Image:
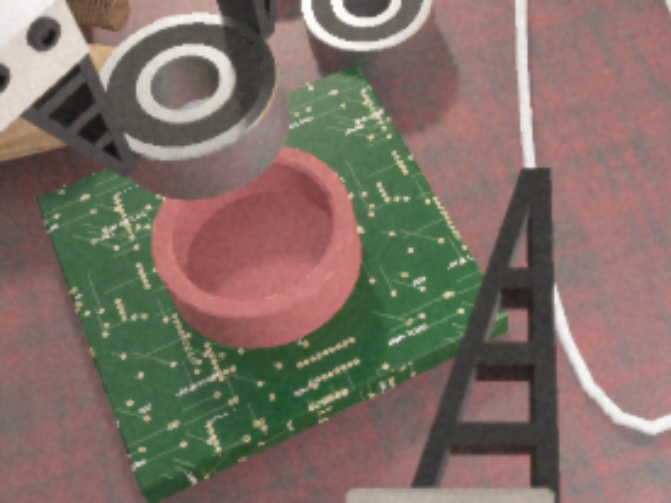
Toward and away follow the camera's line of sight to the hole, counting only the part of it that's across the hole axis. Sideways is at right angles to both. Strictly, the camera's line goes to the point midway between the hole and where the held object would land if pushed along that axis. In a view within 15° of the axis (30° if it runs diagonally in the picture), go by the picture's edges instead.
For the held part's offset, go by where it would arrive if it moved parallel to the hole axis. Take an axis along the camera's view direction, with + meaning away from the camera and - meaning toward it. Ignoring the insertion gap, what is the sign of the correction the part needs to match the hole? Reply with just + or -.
-
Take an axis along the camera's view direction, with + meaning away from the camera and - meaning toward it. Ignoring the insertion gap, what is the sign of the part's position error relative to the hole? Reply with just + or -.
+
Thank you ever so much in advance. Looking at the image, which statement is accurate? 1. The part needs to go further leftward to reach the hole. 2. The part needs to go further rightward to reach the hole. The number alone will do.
2
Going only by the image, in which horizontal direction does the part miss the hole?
Leftward
